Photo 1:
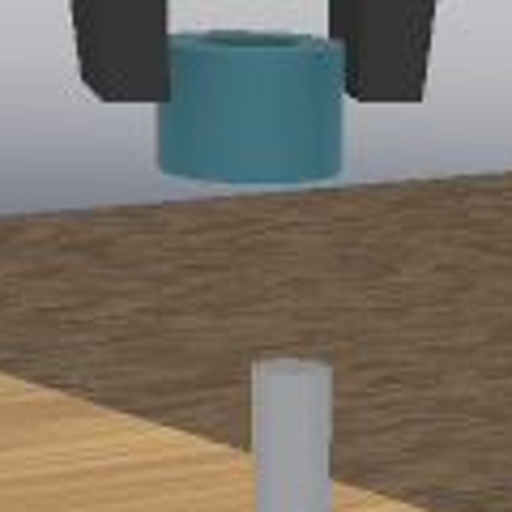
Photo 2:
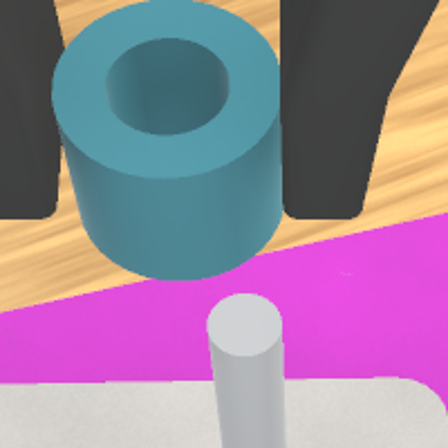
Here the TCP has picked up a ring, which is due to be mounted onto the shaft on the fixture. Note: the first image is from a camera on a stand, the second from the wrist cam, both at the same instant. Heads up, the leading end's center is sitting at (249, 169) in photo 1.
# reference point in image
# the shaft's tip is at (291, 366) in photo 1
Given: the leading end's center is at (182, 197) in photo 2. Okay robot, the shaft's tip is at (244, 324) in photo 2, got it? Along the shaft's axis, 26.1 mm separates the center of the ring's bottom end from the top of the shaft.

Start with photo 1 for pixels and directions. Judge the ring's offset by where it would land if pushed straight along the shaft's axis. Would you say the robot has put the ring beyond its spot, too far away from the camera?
No

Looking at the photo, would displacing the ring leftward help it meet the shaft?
No

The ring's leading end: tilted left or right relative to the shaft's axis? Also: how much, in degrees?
0°
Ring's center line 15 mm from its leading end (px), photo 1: (250, 51)
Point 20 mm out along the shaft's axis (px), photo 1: (292, 214)
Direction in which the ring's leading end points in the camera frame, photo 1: [-0.04, 0.94, 0.34]
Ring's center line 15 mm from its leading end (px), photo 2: (168, 95)
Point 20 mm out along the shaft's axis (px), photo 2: (236, 222)
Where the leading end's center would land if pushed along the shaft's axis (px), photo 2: (200, 335)
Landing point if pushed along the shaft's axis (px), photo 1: (249, 370)

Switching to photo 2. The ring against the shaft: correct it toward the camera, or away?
away
